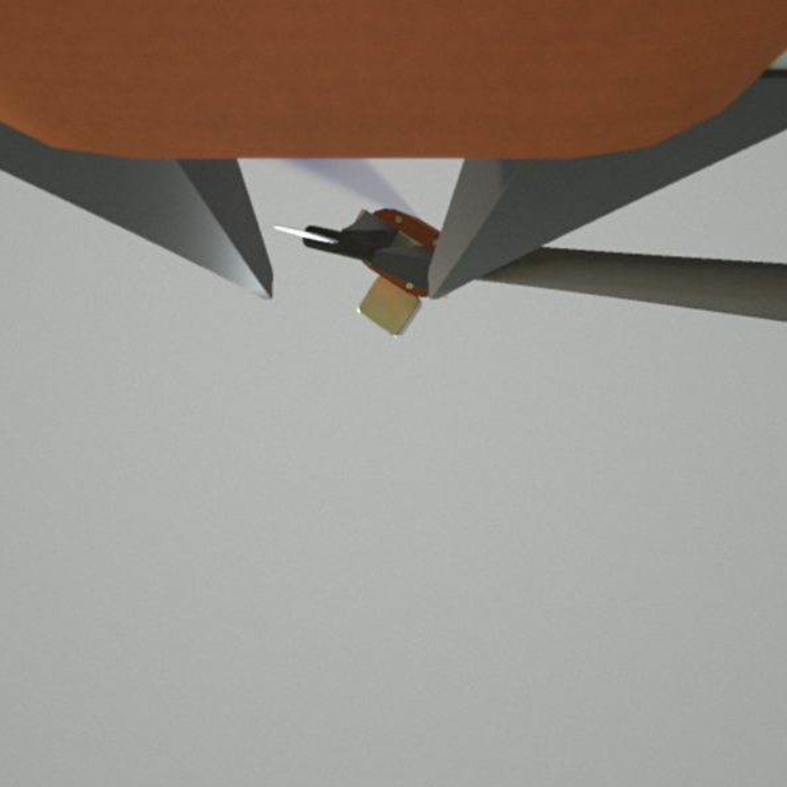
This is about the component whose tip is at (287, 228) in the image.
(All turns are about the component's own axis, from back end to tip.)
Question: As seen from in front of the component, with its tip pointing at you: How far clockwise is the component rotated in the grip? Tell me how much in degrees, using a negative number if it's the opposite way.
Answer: -19
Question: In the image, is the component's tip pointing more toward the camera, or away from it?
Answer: toward
